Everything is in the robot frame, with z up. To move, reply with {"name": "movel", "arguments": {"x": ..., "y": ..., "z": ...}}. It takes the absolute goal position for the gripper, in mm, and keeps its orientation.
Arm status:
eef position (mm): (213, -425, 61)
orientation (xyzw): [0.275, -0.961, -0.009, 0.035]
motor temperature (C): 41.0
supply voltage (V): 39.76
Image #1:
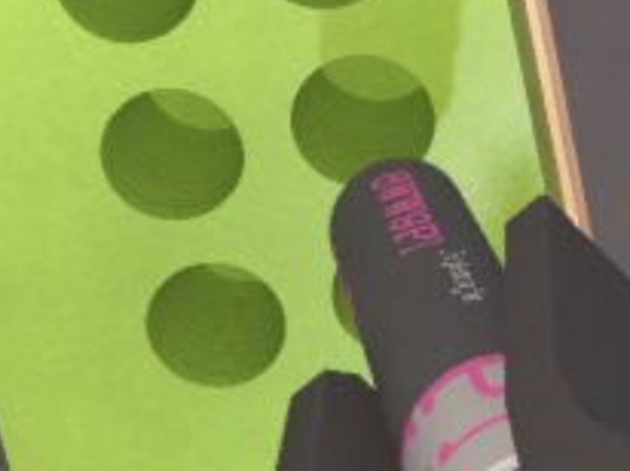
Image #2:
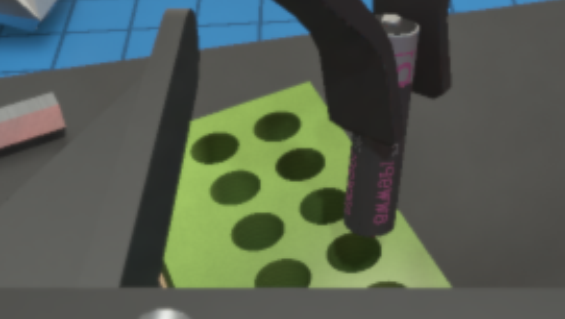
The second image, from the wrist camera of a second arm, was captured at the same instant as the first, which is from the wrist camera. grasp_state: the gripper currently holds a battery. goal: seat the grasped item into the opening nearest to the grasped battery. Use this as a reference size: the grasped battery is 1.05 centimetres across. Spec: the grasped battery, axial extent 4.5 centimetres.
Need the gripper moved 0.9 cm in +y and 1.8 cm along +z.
{"name": "movel", "arguments": {"x": 213, "y": -416, "z": 79}}
